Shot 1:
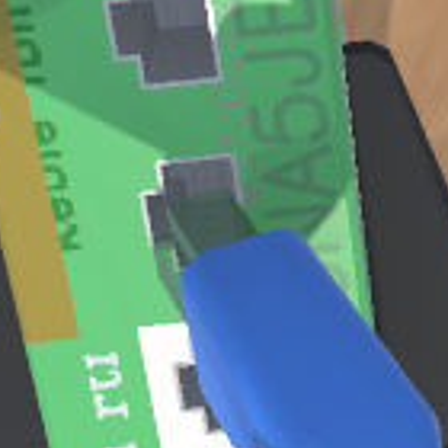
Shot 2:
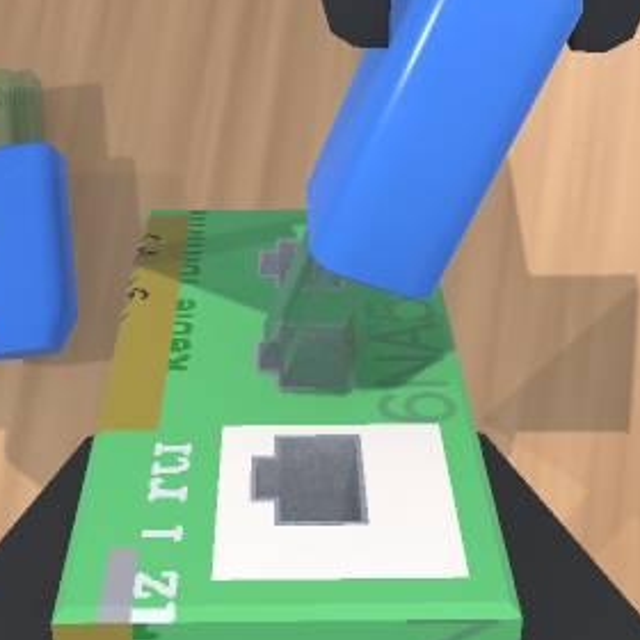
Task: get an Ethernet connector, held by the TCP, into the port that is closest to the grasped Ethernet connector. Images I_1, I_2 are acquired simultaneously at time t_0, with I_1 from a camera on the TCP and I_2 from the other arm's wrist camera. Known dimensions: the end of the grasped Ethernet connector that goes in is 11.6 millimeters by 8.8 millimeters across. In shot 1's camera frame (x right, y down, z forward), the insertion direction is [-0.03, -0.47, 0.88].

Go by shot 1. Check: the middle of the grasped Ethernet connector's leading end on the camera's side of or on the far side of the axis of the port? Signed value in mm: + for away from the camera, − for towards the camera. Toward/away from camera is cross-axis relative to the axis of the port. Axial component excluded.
2.4

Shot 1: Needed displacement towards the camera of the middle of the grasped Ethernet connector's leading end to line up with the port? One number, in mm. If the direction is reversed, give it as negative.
2.4

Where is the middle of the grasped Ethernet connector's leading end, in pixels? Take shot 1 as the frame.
(204, 241)

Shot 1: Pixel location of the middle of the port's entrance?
(204, 213)

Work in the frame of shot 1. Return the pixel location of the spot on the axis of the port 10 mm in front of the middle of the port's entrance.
(198, 260)

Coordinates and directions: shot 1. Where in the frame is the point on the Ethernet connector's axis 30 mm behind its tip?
(306, 400)

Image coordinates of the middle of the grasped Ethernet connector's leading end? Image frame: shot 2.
(312, 353)

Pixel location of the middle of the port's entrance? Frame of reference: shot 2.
(313, 354)

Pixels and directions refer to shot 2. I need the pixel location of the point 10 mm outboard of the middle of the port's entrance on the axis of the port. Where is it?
(314, 273)

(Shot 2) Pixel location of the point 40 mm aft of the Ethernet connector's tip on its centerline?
(473, 16)

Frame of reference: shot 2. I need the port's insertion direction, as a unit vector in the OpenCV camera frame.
[0.00, 0.89, 0.46]

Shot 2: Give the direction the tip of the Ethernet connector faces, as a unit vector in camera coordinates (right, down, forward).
[-0.35, 0.80, 0.49]

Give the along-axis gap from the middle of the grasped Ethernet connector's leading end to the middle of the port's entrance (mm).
1.7 mm

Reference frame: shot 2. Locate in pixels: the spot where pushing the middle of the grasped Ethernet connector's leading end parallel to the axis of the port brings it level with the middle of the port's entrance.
(311, 367)

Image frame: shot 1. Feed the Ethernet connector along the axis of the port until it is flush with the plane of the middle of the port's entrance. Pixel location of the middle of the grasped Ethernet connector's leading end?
(205, 233)

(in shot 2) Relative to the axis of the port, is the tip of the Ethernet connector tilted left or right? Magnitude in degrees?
Left, 21°

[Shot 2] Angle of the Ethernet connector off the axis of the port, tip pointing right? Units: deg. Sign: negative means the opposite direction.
-21

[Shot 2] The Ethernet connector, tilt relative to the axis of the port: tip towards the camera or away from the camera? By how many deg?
Away, 4°

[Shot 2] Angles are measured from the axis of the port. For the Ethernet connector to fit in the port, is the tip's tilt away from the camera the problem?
Yes
